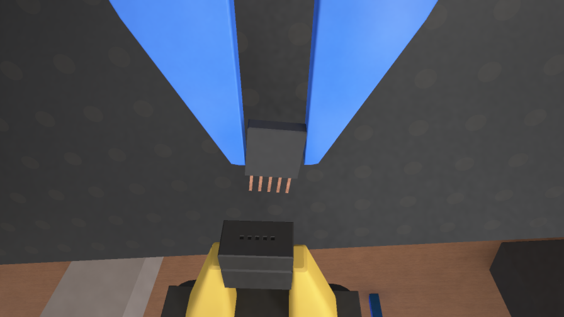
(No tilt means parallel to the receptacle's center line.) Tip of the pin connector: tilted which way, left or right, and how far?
5.9° to the left

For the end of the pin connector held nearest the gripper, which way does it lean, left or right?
right

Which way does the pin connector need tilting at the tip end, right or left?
Right

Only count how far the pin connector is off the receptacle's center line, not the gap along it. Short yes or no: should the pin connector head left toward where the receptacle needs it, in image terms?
Yes

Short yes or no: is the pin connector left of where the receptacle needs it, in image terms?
No

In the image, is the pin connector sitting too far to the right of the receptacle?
Yes
